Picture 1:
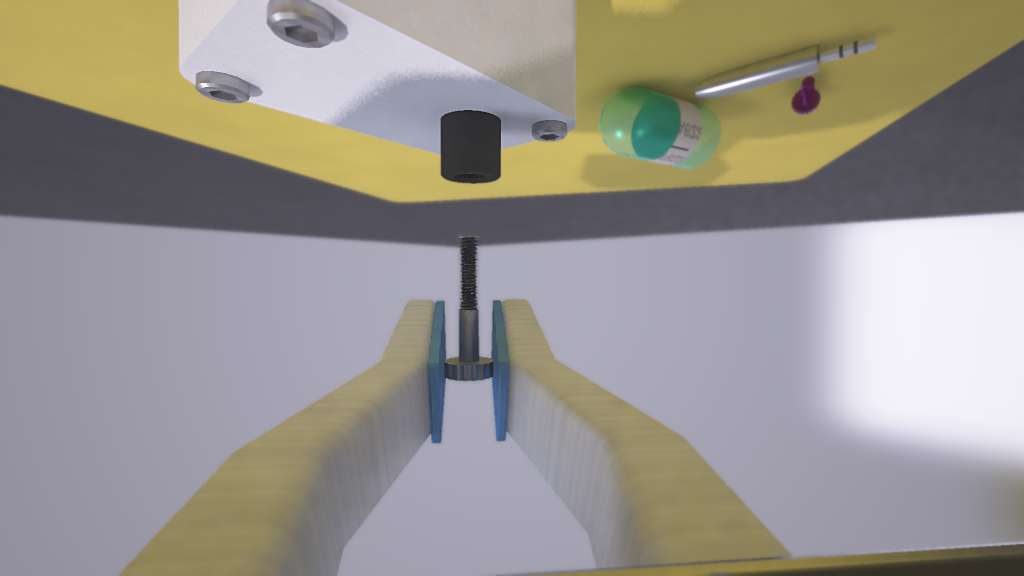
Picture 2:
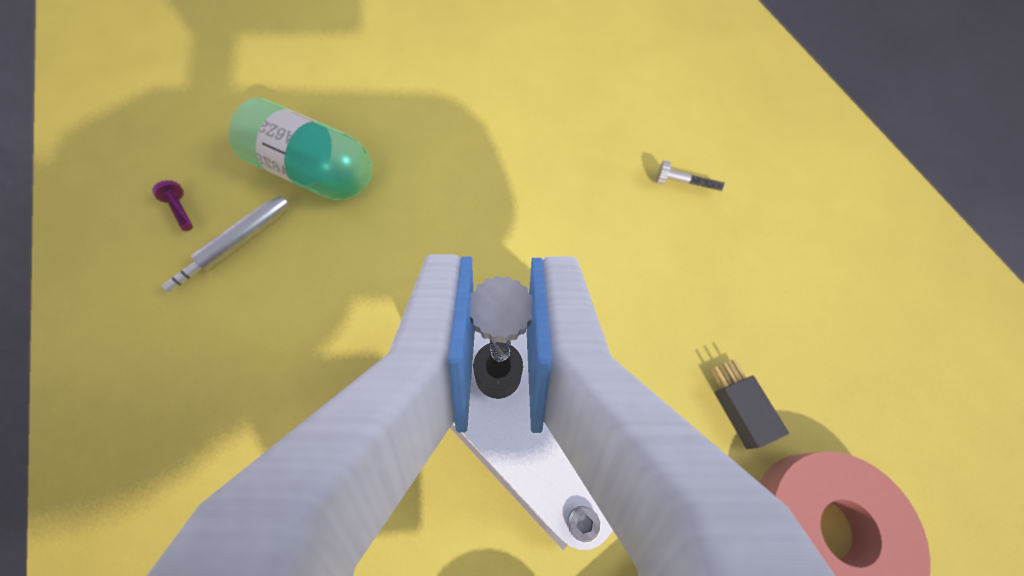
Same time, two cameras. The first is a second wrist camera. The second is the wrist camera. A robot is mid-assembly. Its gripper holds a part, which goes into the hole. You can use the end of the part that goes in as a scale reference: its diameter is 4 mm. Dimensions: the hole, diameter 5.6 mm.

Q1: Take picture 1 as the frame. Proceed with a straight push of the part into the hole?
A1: Yes. It's lined up and straight, so push it straight in.
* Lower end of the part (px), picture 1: (468, 236)
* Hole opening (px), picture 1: (470, 177)
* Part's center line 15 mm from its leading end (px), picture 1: (468, 317)
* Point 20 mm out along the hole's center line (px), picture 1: (470, 285)
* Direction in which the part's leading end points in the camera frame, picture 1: [0.00, -1.00, -0.01]
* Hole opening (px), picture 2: (498, 365)
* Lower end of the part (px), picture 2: (500, 352)
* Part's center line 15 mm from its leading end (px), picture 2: (500, 328)
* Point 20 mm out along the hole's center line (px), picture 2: (498, 339)
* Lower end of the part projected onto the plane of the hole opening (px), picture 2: (500, 364)
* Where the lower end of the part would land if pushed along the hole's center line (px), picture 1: (468, 178)
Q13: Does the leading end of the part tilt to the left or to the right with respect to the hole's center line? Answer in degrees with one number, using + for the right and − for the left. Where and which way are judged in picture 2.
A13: 0
